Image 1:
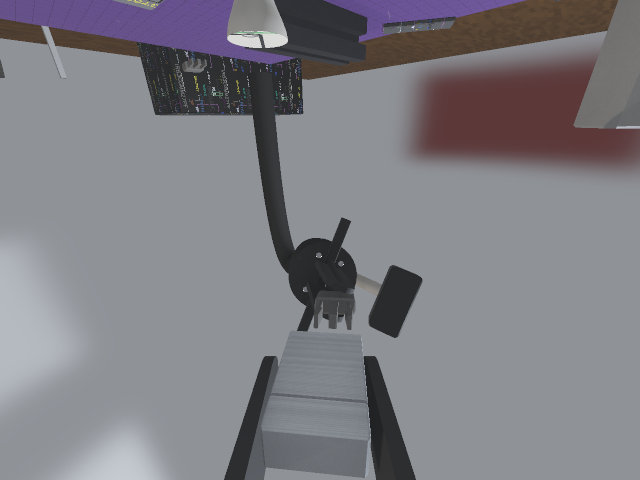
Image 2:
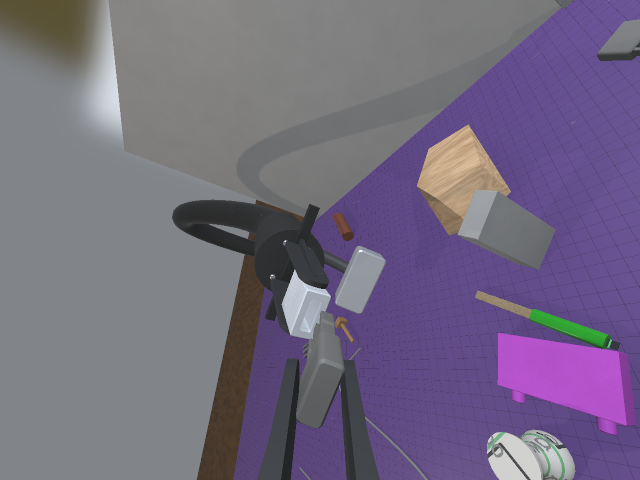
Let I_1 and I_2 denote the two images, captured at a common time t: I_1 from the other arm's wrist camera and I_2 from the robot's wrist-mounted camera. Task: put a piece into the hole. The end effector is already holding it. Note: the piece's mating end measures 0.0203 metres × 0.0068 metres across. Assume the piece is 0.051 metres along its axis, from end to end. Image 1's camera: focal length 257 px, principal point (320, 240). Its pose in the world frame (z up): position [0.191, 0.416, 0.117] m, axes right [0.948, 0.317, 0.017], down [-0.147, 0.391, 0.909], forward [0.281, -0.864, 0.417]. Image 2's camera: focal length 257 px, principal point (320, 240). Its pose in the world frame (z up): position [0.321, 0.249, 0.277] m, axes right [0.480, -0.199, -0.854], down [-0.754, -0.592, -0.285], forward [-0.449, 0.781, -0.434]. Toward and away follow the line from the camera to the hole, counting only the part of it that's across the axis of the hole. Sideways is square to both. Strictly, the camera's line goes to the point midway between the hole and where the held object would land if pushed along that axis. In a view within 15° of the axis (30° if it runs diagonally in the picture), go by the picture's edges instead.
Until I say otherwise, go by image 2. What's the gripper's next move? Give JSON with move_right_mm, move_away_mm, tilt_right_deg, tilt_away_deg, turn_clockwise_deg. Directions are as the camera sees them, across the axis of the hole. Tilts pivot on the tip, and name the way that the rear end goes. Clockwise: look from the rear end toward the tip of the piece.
{"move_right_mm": -1.9, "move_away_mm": 1.3, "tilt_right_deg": 12, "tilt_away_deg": 13, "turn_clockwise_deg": -1}
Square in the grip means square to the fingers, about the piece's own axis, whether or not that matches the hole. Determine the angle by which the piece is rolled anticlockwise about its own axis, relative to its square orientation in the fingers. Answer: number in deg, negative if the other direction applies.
-20
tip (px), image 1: (332, 322)
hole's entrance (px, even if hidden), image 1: (325, 348)
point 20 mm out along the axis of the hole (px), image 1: (328, 319)
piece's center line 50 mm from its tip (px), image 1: (336, 298)
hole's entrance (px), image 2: (310, 315)
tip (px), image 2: (321, 328)
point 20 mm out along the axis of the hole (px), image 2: (320, 334)
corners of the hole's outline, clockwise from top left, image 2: (311, 298), (322, 301), (310, 332), (299, 330)
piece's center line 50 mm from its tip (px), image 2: (320, 394)
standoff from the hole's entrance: 17.6 mm
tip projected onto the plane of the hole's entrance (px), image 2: (312, 312)
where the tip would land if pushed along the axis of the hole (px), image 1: (330, 347)
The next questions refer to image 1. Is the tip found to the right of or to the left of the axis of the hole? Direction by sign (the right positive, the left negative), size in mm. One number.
2.3
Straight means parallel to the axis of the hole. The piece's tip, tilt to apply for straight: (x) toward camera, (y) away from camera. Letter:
y
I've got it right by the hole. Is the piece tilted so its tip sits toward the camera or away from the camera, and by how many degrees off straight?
Tip toward the camera, 17°
